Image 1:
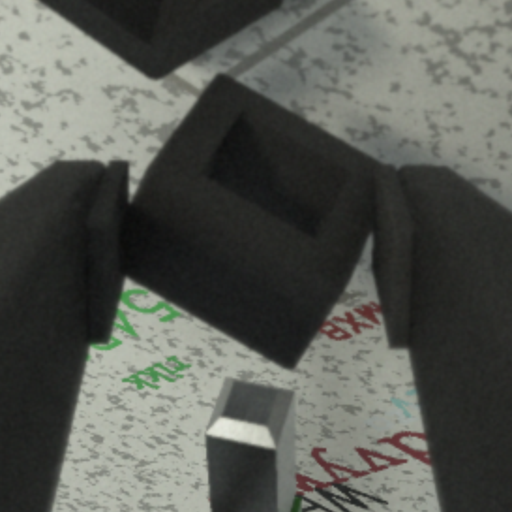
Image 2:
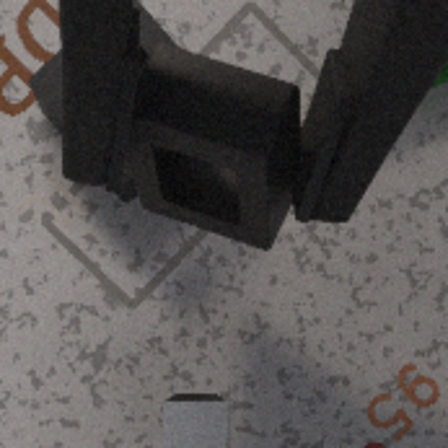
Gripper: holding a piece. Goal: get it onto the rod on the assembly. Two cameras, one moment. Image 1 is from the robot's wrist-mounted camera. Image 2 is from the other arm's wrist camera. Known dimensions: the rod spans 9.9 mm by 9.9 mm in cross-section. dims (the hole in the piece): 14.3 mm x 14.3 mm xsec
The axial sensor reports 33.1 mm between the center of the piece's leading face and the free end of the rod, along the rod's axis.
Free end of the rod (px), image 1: (250, 403)
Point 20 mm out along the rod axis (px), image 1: (245, 301)
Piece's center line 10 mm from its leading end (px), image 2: (222, 137)
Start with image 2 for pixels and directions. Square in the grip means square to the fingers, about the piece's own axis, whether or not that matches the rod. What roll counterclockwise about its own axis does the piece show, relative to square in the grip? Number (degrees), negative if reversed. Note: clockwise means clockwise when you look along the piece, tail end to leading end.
-19
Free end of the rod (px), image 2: (197, 398)
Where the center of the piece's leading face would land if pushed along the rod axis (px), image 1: (239, 434)
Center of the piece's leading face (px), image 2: (197, 186)
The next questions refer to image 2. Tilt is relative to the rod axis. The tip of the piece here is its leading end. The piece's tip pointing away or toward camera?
toward
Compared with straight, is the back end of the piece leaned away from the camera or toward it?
Away from the camera
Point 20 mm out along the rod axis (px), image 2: (198, 278)
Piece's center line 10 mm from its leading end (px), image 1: (264, 196)
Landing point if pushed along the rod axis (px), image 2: (195, 389)
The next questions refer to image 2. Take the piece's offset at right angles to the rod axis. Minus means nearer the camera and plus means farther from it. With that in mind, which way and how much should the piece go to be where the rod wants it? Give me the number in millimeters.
+5 mm
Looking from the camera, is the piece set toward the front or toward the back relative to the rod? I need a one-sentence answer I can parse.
It is set toward the front.
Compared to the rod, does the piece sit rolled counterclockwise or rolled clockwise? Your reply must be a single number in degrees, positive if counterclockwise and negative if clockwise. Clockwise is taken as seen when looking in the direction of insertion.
-4
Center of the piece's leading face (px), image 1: (230, 256)
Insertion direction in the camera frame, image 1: [0.03, 0.78, 0.62]
